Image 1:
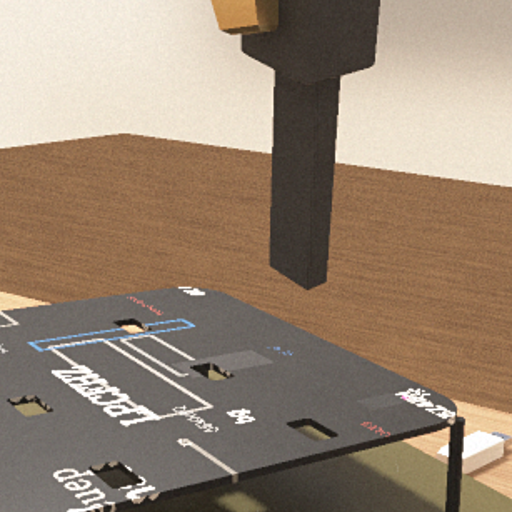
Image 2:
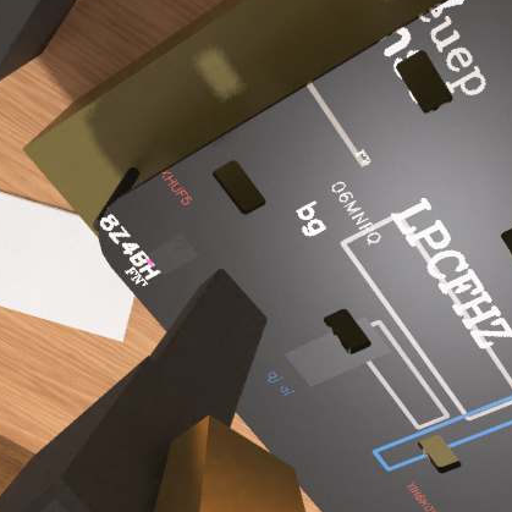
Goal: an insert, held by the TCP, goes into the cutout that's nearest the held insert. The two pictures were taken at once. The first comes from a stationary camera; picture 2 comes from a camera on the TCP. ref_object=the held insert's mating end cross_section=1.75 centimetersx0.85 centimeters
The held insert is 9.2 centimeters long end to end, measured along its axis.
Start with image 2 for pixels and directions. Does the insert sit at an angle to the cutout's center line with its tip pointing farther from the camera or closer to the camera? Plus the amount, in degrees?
farther, 16°

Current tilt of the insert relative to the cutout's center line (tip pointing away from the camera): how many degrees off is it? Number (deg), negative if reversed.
16

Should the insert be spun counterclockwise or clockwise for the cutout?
Clockwise

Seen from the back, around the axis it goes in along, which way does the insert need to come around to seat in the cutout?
Clockwise

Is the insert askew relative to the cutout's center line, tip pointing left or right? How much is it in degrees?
right, 7°

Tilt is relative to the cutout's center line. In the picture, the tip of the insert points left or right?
right

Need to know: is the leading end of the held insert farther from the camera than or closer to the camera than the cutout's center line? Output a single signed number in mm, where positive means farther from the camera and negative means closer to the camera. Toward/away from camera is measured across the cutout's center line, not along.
5.7
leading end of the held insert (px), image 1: [297, 274]
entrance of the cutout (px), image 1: [312, 429]
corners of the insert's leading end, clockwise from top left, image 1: [269, 266], [288, 258], [325, 282], [307, 290]
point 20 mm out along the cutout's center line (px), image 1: [311, 368]
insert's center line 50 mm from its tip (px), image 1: [305, 112]
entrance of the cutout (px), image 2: [239, 187]
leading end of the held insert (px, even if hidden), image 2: [233, 303]
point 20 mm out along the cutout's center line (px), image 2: [230, 221]
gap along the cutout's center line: 47.0 mm
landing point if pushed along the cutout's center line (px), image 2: [253, 207]
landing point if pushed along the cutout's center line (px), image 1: [299, 421]
